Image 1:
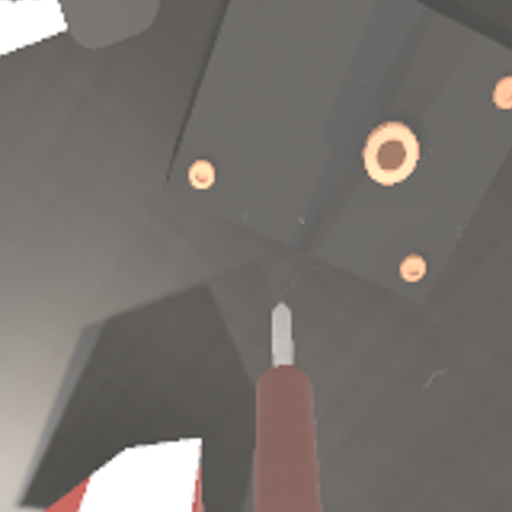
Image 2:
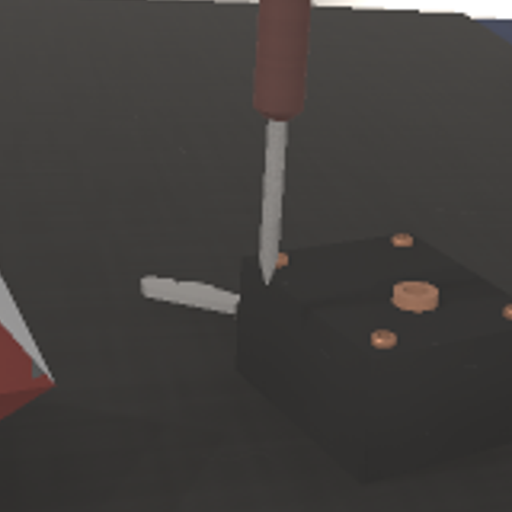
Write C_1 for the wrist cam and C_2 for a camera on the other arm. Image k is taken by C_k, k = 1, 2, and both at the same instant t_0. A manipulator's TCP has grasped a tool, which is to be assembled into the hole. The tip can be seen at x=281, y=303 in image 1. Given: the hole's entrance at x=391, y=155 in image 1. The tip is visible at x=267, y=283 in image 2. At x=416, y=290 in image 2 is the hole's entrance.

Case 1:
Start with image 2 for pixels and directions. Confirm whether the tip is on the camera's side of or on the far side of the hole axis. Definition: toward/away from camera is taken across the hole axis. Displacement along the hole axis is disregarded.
Camera's side

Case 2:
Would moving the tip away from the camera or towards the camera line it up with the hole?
Away

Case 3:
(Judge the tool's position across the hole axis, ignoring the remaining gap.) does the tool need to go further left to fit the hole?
no
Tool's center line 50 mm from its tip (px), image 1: x=285, y=431
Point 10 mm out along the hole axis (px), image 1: x=396, y=173
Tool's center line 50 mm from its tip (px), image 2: x=283, y=37
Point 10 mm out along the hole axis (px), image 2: x=420, y=245
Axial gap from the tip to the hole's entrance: 3.4 mm
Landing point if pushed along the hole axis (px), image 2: x=266, y=299
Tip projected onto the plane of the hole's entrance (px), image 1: x=280, y=296
